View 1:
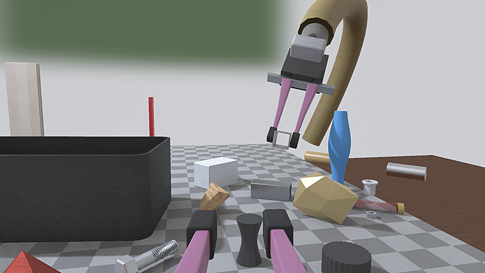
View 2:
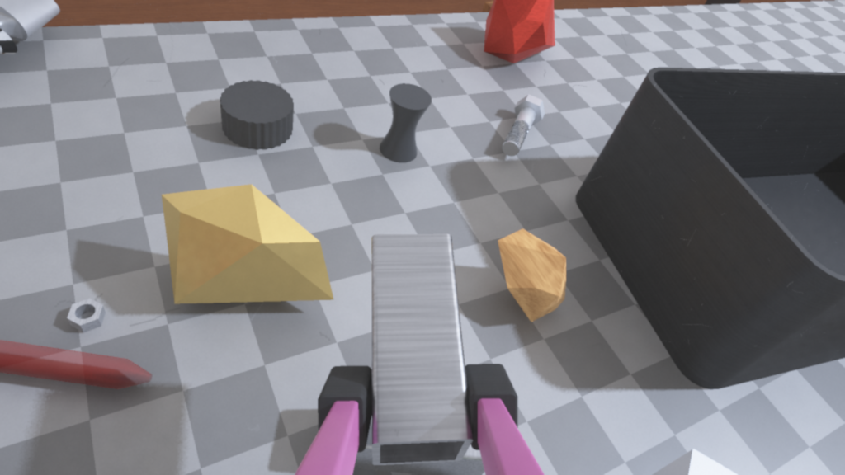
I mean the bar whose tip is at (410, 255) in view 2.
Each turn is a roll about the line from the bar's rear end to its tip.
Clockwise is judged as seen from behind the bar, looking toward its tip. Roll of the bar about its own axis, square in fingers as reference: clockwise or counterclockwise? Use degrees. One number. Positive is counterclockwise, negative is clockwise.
-3.8
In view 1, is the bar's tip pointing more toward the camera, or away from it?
toward
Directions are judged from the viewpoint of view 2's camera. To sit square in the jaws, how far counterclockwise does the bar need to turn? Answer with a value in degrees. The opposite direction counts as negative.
3.8
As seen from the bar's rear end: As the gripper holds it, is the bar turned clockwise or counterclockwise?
clockwise
